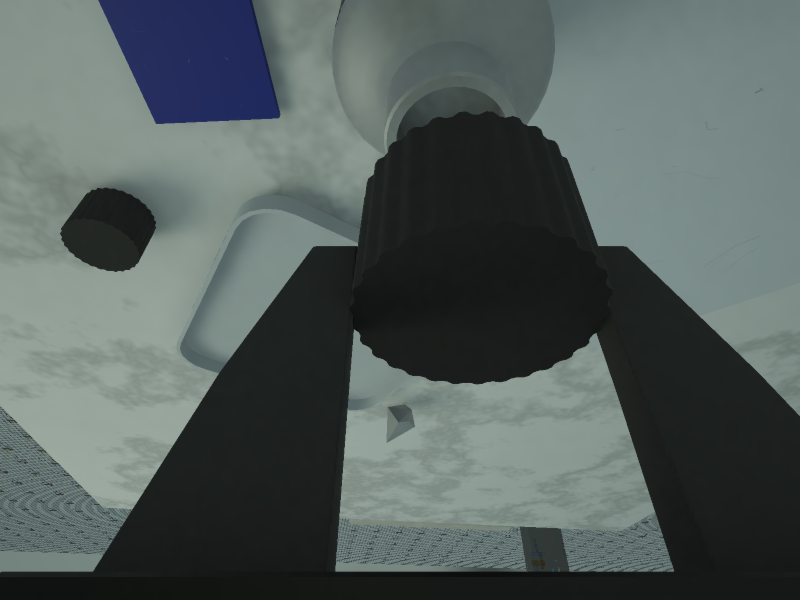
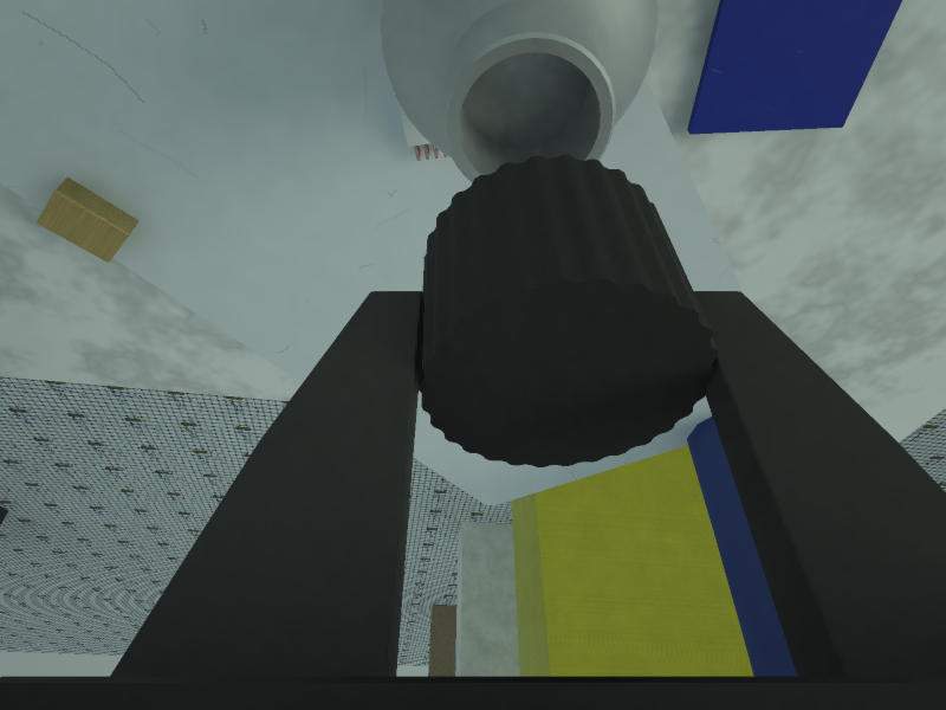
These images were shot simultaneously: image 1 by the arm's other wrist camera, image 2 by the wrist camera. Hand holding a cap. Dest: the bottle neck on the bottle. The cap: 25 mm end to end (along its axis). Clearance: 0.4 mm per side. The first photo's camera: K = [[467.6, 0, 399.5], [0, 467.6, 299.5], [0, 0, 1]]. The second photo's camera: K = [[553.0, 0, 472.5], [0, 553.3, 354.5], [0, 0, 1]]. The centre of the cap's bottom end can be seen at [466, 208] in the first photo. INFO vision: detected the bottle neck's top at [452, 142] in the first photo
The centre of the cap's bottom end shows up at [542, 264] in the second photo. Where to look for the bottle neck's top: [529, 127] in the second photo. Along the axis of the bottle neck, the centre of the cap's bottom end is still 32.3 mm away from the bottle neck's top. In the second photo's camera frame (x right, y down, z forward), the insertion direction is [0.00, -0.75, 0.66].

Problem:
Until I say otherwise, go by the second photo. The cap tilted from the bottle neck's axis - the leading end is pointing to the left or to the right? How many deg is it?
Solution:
2° left
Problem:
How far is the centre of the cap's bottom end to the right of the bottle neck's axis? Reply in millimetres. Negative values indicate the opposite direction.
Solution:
-0.9
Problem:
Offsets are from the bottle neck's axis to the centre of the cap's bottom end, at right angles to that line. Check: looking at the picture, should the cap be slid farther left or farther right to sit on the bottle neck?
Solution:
Farther right
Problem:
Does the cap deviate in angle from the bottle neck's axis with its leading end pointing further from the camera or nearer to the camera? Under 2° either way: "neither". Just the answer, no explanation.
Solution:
neither
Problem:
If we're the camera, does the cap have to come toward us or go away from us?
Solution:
toward us
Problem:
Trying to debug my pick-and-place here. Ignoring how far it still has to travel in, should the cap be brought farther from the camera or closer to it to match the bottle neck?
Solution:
Closer
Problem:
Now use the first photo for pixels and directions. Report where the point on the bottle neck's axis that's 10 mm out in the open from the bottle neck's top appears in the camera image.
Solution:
[455, 167]
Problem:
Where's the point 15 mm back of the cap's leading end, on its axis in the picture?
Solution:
[472, 269]
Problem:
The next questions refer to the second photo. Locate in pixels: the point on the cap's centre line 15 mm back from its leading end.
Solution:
[554, 334]
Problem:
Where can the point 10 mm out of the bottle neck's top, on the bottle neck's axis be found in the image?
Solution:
[533, 155]
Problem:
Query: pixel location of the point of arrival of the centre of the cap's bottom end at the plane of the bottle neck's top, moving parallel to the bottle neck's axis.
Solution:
[528, 157]
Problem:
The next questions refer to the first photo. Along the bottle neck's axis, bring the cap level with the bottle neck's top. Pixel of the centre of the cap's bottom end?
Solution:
[453, 118]
